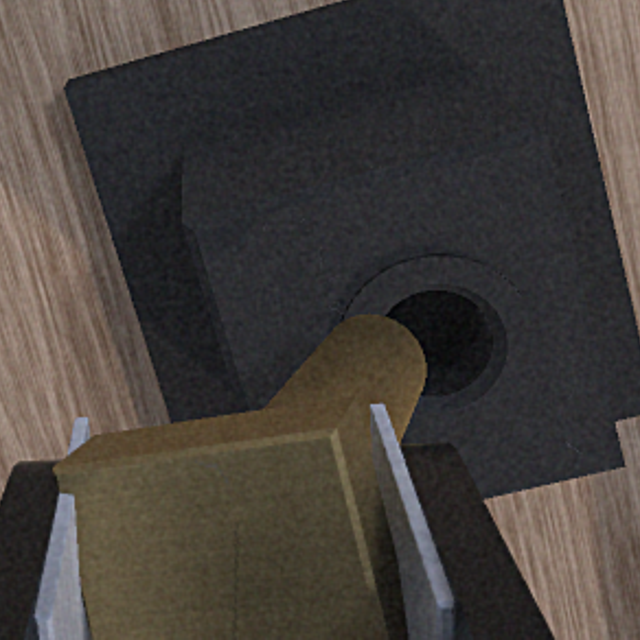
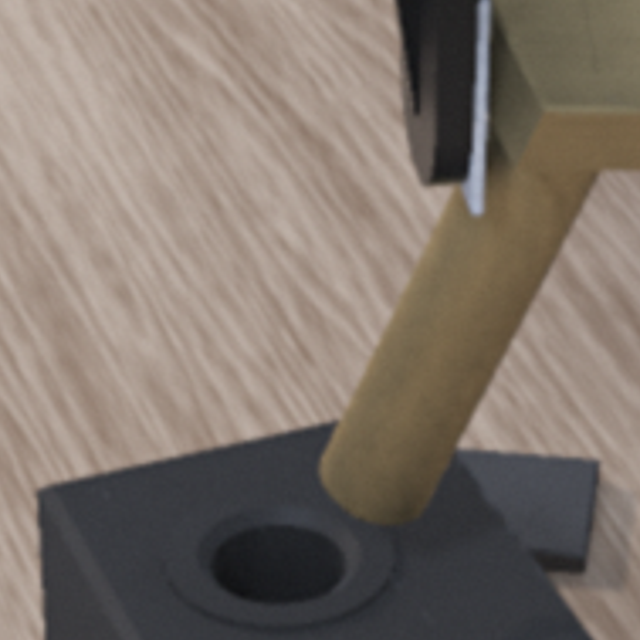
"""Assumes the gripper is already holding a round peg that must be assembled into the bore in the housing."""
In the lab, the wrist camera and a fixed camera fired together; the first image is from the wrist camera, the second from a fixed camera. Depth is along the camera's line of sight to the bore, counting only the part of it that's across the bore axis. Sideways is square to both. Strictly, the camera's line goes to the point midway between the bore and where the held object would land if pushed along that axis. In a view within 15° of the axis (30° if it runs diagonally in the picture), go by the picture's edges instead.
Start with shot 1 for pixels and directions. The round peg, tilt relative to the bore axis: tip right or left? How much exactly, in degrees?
right, 12 degrees
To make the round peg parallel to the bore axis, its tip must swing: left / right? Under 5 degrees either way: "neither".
left
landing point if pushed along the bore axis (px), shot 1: [362, 328]
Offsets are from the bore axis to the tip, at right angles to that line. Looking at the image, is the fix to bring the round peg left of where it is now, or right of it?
The fix is to bring it right.
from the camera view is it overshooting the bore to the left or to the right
to the left
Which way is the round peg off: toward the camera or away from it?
Toward the camera, 7 mm.
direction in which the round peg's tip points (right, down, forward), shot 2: [-0.33, 0.64, 0.69]
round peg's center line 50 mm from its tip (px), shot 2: [512, 208]
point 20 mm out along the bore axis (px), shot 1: [469, 415]
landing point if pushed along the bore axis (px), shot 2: [368, 564]
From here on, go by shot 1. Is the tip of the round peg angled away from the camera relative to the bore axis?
yes
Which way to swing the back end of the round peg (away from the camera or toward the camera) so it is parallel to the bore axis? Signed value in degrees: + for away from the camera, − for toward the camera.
18
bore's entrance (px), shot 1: [436, 348]
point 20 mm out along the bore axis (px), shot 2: [277, 425]
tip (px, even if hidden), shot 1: [375, 362]
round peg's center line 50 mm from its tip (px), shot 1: [298, 484]
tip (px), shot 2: [369, 492]
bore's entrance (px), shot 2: [278, 554]
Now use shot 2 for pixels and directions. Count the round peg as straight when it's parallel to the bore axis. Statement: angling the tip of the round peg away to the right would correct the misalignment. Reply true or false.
true
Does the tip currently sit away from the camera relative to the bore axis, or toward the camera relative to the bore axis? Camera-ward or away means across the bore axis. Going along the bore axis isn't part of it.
toward
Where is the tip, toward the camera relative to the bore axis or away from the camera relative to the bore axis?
toward
